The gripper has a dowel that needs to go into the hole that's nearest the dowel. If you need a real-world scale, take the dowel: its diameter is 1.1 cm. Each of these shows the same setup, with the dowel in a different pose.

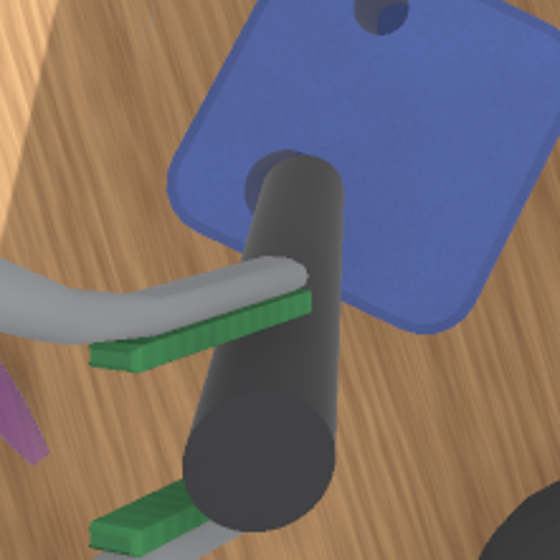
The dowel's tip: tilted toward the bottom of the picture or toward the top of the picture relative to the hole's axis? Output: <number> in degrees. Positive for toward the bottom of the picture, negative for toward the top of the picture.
-10
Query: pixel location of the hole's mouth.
(285, 189)

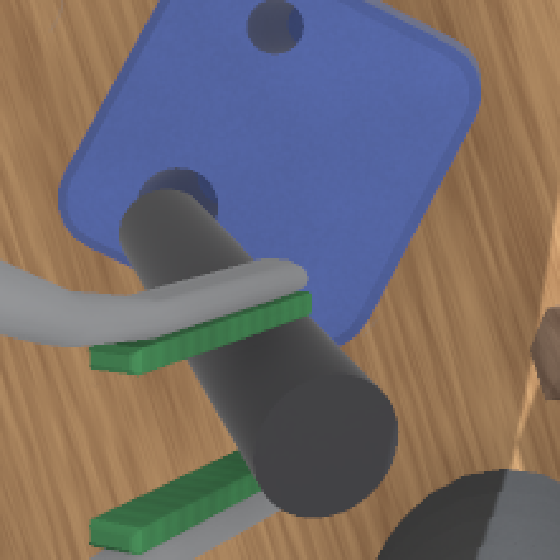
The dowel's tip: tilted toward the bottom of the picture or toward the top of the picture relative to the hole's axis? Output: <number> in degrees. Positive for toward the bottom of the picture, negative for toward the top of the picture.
-3
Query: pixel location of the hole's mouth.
(177, 207)
